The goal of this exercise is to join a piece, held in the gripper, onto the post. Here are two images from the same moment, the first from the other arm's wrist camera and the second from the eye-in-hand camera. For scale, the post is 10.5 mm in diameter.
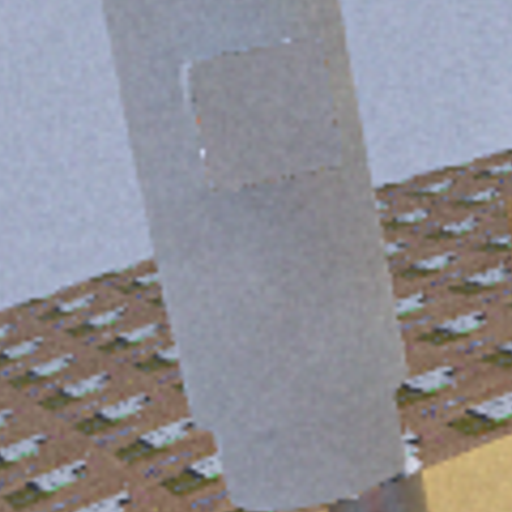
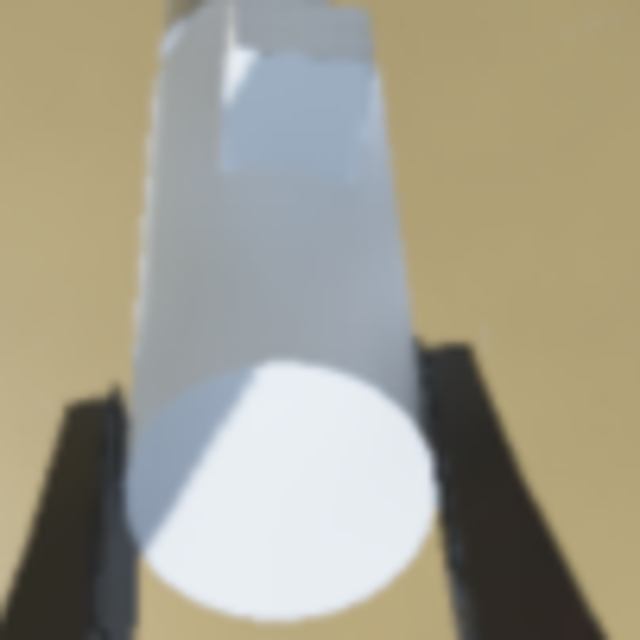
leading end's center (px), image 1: (318, 479)
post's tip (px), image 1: (370, 473)
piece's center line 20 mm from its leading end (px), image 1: (277, 290)
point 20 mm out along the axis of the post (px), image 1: (332, 284)
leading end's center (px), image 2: (266, 64)
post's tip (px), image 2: (212, 59)
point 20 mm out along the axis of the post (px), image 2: (210, 147)
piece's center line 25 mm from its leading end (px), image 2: (269, 178)
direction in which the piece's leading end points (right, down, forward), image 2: [-0.10, -0.51, 0.85]
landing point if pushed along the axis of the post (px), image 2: (266, 61)
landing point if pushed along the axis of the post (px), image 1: (319, 486)
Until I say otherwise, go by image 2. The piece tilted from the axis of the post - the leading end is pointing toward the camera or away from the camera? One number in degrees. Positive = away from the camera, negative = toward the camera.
0
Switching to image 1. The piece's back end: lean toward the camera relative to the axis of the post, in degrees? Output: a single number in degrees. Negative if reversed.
0
